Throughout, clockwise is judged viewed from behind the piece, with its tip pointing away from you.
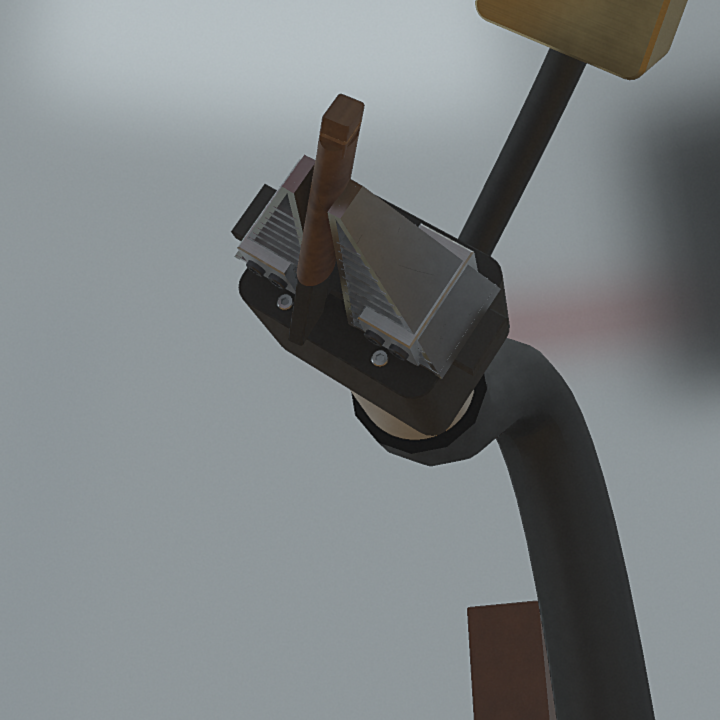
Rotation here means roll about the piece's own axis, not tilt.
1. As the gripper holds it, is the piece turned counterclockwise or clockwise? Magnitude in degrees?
Clockwise, 12°
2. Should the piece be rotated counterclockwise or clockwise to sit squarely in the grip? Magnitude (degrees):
Counterclockwise, 12°
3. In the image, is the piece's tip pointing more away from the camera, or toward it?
Toward
